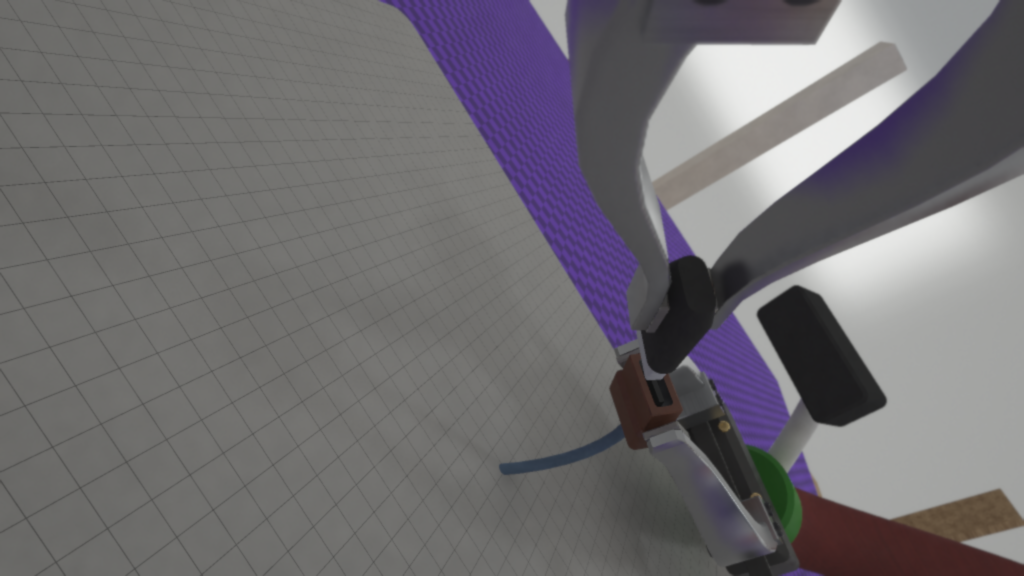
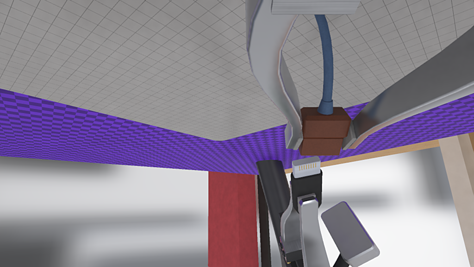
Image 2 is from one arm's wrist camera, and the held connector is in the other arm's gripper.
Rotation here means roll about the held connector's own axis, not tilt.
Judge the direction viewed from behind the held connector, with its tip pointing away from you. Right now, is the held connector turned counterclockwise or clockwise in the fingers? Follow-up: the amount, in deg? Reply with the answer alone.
3° counterclockwise

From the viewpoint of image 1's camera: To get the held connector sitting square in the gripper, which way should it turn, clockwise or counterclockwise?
clockwise

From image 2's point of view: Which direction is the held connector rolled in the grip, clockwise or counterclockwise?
clockwise

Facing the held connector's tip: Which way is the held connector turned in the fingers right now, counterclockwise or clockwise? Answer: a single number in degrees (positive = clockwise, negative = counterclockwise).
3
